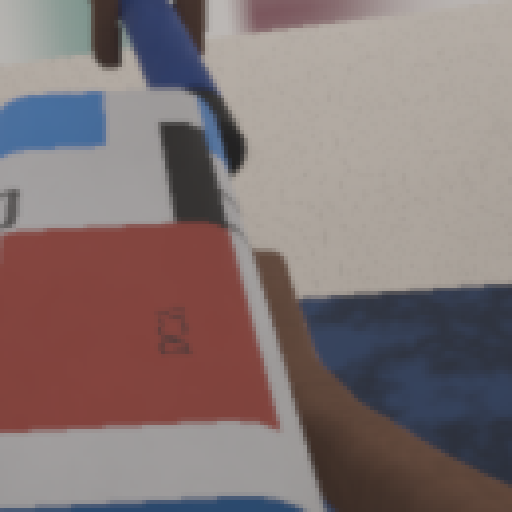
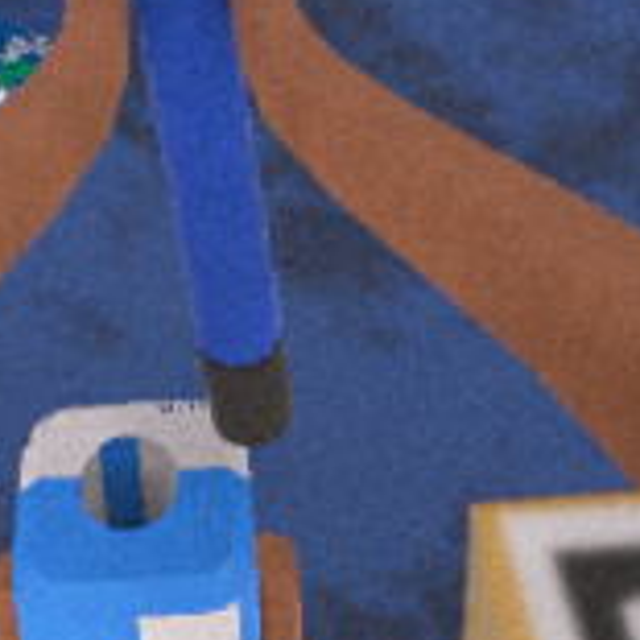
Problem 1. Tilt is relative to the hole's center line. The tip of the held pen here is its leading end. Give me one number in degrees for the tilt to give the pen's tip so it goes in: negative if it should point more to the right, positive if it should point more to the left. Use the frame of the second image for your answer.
+5°

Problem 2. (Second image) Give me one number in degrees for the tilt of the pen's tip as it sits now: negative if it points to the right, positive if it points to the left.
-5°

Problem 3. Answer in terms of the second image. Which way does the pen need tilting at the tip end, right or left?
Left

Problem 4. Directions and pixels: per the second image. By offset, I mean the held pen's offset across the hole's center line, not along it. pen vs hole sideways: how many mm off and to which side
13 mm, right

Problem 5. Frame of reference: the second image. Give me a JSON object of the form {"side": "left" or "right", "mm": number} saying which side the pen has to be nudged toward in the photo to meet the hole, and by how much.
{"side": "left", "mm": 13}
